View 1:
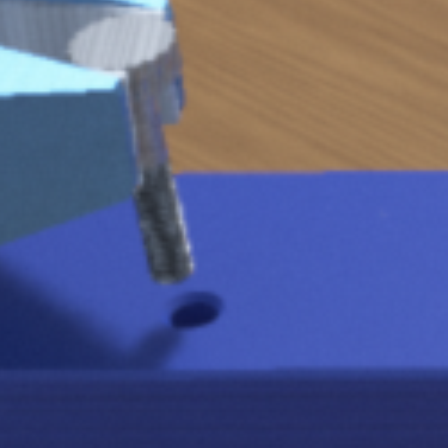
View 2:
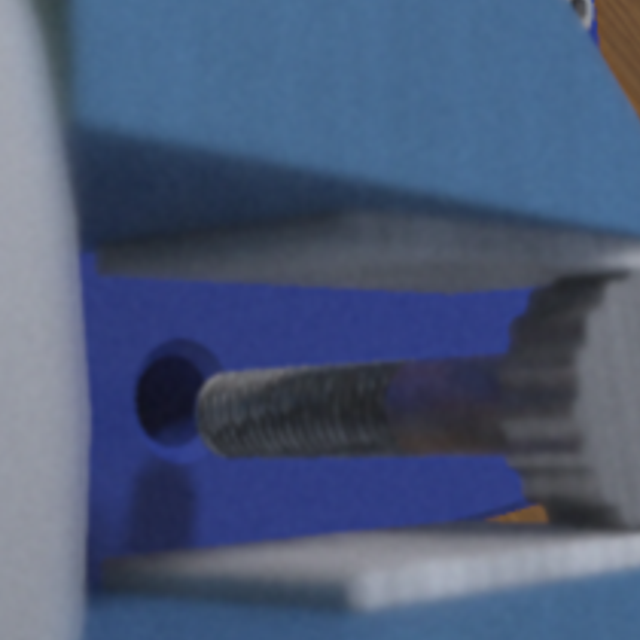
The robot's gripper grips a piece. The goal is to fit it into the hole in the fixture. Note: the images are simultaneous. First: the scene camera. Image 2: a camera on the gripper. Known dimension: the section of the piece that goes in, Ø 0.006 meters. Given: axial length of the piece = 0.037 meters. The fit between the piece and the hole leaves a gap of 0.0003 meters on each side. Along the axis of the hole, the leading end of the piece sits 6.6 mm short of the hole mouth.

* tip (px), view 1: (172, 273)
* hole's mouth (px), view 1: (192, 310)
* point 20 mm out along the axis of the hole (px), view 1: (170, 187)
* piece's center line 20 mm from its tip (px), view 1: (145, 149)
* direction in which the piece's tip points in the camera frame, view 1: [0.14, 0.84, 0.52]
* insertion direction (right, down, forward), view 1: [0.11, 0.84, 0.53]
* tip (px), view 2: (228, 415)
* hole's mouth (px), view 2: (182, 400)
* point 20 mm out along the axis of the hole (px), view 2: (382, 392)
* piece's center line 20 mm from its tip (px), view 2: (436, 407)
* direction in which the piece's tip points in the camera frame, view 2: [-0.73, 0.05, 0.68]
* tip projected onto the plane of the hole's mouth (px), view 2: (166, 417)
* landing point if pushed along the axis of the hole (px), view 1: (179, 314)
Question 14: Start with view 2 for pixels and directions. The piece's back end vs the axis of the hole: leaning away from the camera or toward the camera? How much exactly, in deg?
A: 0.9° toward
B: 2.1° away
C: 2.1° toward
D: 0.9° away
C
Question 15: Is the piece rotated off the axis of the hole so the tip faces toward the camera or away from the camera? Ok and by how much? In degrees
2.1° away
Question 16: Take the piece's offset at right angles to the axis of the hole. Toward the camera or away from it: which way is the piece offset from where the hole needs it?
Toward
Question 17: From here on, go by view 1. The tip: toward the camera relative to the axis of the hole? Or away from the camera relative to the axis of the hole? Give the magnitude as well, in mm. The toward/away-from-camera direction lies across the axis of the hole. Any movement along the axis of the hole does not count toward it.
0 mm
